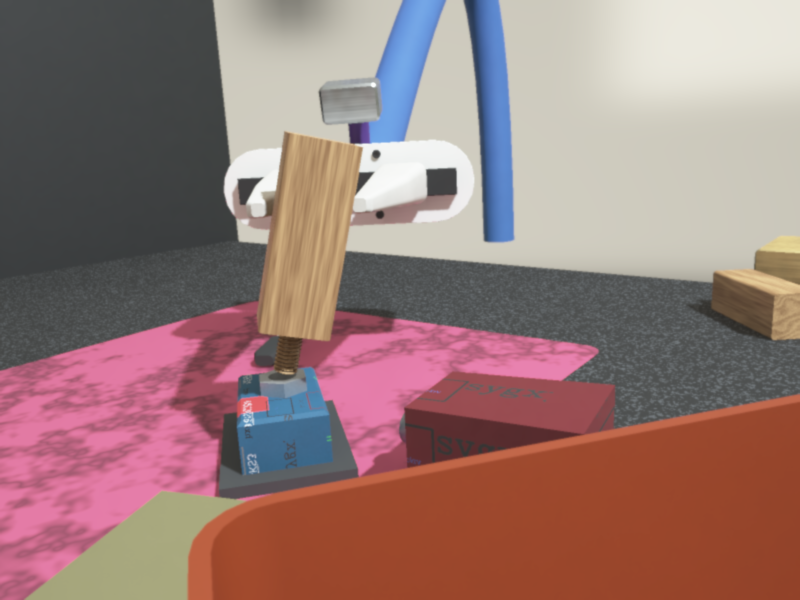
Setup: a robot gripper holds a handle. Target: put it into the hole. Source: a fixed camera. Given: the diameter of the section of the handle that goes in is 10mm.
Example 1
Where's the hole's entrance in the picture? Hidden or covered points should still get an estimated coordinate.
(282, 375)
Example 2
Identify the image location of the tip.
(285, 370)
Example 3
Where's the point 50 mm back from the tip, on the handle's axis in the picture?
(304, 250)
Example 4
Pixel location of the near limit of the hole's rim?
(282, 380)
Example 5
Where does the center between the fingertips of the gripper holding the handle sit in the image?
(308, 207)
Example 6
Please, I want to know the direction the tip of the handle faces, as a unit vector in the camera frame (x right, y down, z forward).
[-0.19, 0.96, 0.22]
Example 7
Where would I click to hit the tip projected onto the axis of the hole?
(281, 366)
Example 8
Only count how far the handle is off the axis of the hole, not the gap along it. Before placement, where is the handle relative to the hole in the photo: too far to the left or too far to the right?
It's too far to the right.
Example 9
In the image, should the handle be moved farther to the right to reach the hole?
No
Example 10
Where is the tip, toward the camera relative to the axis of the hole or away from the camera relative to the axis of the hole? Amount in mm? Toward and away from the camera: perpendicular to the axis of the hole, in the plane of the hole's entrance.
toward, 5 mm
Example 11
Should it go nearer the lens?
No
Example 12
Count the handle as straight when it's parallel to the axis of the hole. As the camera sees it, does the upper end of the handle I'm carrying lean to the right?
Yes
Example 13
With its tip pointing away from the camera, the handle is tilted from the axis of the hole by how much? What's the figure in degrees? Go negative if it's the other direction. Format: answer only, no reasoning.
+3
